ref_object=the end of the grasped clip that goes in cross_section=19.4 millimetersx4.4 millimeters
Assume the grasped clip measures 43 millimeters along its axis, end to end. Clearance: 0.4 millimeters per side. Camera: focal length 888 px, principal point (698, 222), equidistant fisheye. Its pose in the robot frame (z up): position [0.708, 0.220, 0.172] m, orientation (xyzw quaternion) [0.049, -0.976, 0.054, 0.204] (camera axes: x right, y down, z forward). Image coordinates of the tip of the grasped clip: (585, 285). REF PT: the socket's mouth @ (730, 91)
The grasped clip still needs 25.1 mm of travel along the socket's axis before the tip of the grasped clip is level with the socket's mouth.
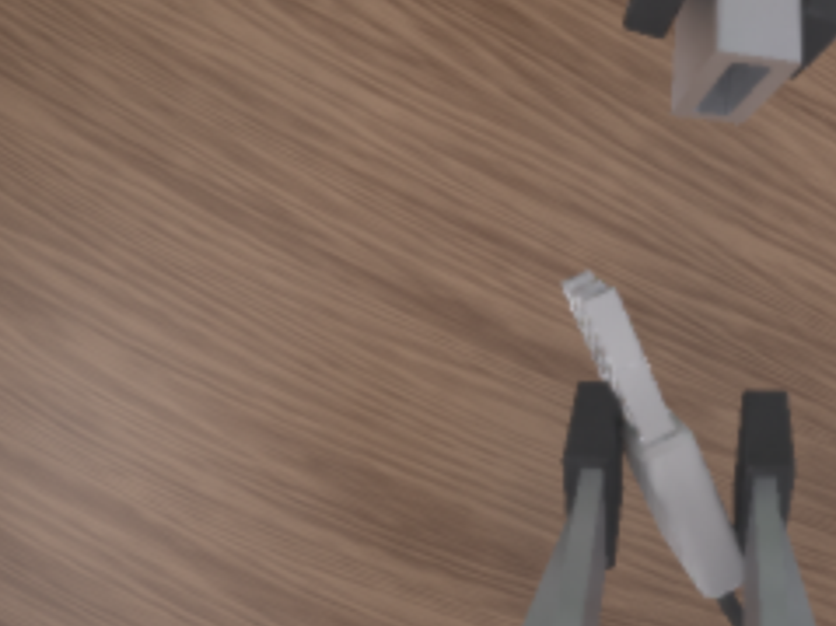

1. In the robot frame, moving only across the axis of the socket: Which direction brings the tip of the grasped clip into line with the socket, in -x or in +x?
-x
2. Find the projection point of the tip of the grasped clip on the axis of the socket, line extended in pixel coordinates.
(722, 287)
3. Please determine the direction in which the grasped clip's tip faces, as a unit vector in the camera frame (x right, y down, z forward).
[-0.36, -0.92, -0.18]
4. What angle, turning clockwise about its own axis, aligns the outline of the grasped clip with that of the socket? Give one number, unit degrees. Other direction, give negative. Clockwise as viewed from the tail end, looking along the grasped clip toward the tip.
-2
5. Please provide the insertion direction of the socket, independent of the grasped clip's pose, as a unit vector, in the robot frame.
[0.00, -1.00, -0.07]
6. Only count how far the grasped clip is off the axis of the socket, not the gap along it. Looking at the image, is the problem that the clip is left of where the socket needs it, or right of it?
It's left of it.
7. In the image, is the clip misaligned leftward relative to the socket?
Yes
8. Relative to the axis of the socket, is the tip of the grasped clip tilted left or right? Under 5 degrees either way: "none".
Left
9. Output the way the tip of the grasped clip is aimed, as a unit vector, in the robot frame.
[0.51, -0.86, 0.10]
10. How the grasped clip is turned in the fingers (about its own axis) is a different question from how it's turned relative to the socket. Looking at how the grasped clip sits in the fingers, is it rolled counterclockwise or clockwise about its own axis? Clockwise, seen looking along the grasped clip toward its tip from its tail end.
Clockwise
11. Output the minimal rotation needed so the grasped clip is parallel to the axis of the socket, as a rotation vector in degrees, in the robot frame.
[10, 2, -31]
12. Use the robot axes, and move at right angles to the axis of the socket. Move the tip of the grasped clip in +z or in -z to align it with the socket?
+z
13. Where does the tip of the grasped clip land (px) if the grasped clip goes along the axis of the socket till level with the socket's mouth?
(599, 97)
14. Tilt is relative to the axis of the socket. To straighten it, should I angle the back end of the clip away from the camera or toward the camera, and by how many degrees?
Toward the camera, 21 degrees
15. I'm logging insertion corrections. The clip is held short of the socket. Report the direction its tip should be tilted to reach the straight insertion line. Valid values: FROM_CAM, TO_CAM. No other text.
FROM_CAM
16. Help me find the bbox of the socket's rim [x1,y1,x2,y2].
[692, 61, 773, 116]
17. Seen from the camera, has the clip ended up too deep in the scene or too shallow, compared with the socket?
Too deep
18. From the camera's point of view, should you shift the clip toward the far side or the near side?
The near side
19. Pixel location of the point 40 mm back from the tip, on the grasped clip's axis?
(699, 540)
